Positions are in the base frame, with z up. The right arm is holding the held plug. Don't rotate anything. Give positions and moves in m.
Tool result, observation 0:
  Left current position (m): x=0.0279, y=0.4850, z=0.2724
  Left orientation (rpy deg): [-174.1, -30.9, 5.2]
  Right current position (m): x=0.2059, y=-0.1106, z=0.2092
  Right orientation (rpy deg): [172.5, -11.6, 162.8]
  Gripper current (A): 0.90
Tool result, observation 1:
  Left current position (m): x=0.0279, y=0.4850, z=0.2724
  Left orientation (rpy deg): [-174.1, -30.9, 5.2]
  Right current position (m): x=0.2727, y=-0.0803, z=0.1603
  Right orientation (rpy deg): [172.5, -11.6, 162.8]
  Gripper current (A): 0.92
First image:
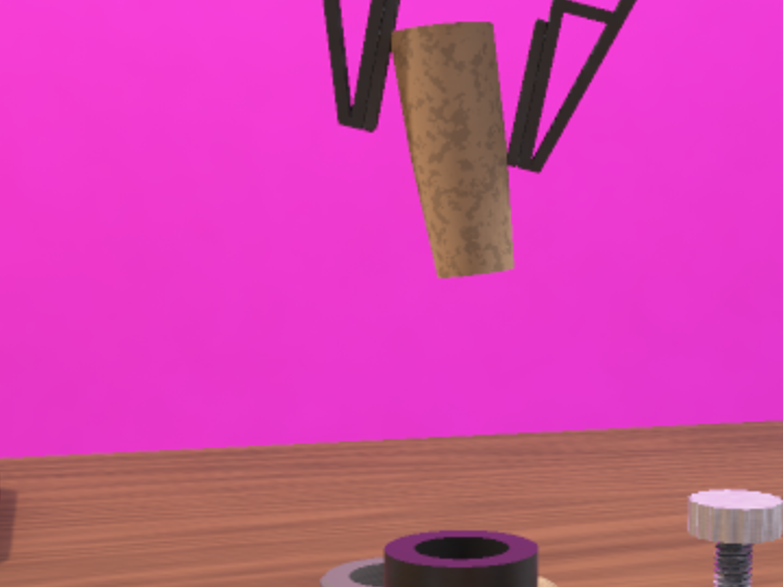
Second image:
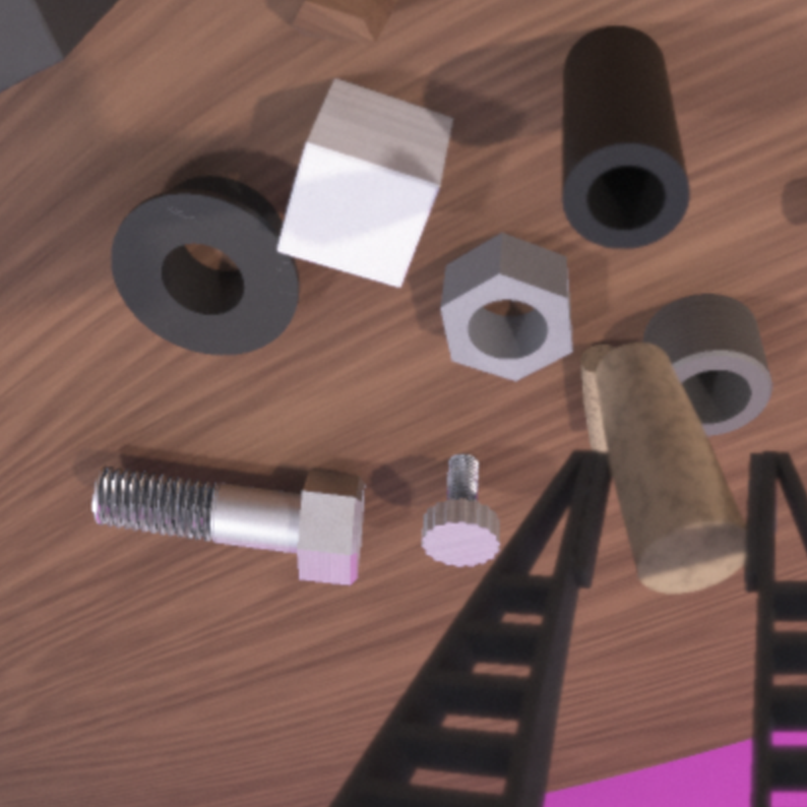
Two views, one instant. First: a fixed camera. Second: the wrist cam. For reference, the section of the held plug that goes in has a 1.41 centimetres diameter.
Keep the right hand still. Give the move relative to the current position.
x=0.0000, y=0.0000, z=0.0000

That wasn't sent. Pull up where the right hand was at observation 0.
x=0.2059, y=-0.1106, z=0.2092
